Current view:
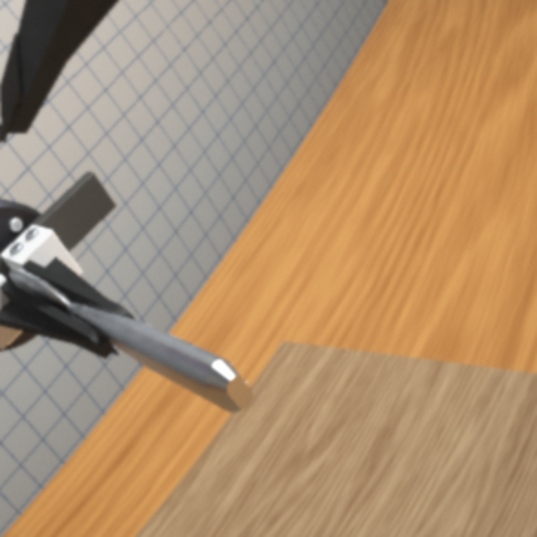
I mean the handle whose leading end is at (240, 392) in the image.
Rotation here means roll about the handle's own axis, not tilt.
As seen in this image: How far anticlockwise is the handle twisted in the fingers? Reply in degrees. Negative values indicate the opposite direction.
8

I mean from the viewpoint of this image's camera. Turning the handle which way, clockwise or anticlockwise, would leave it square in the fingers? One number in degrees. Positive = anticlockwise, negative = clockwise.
-8

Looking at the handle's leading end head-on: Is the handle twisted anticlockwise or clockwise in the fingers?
anticlockwise

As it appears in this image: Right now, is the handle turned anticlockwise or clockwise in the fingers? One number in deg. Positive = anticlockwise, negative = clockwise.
8
